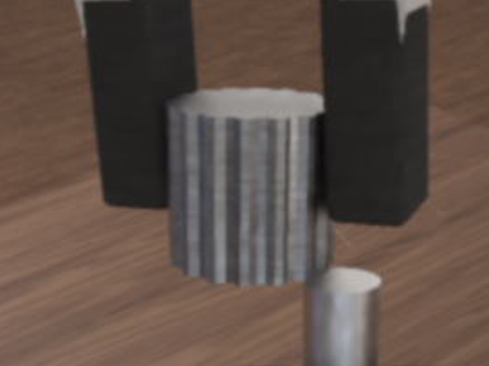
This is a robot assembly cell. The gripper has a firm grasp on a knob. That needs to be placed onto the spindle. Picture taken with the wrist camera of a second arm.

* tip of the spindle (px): x=341, y=280
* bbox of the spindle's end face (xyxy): [303, 268, 380, 293]
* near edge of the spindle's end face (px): x=343, y=293
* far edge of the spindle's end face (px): x=340, y=268
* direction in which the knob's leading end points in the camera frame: [-0.02, 0.94, 0.33]
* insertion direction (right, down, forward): [0.00, 0.95, 0.31]
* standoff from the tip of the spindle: 0 mm
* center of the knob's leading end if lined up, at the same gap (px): x=342, y=276
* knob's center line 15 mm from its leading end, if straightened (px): x=250, y=109
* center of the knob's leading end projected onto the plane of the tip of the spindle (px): x=251, y=261
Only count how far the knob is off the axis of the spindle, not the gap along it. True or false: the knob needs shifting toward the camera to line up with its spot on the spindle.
True
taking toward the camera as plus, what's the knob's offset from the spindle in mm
-6 mm
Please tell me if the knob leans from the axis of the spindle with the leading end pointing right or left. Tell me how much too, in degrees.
left, 1°
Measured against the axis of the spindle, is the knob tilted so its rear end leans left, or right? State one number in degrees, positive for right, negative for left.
1
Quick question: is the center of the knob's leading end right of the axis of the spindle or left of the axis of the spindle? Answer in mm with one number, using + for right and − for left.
-9
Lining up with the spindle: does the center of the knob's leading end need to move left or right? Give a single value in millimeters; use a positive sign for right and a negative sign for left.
9
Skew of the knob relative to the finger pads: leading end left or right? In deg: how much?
left, 3°
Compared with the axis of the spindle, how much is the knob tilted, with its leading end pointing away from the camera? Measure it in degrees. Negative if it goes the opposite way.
1
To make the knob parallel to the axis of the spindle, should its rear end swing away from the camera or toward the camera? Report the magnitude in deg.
away, 1°
